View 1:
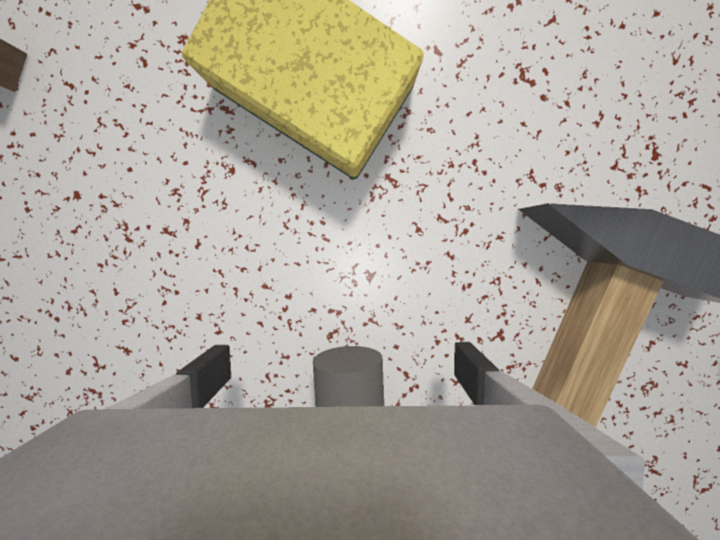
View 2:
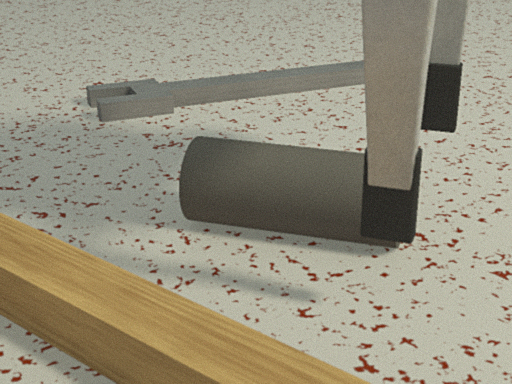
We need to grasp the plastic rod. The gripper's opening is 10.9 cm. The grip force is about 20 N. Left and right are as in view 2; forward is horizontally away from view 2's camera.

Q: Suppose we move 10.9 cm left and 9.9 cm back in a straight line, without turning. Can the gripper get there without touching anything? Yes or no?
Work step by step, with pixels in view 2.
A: Path of the gripper's tip: [415, 173] to [96, 304]
Height above the table: 3.1 cm to 3.1 cm
After 5.1 cm, a finger hits the plastic rod at [380, 158].
Answer: No
